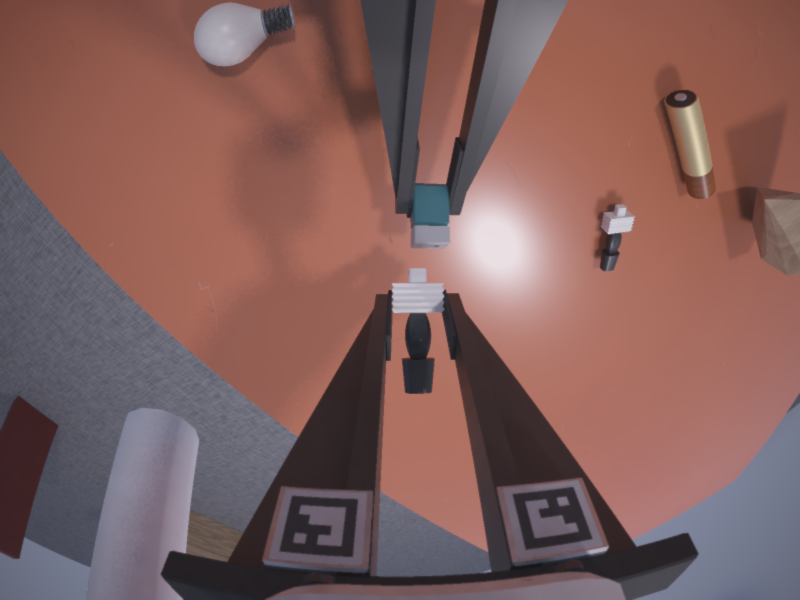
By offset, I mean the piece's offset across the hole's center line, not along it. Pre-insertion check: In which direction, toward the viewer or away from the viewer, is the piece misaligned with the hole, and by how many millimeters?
Toward the viewer, 4.3 mm
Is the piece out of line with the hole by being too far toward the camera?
Yes
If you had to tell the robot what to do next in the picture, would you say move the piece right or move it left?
I'd say move it right.
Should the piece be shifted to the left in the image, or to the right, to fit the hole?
It should be shifted to the right.
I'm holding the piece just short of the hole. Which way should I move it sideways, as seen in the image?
Right.
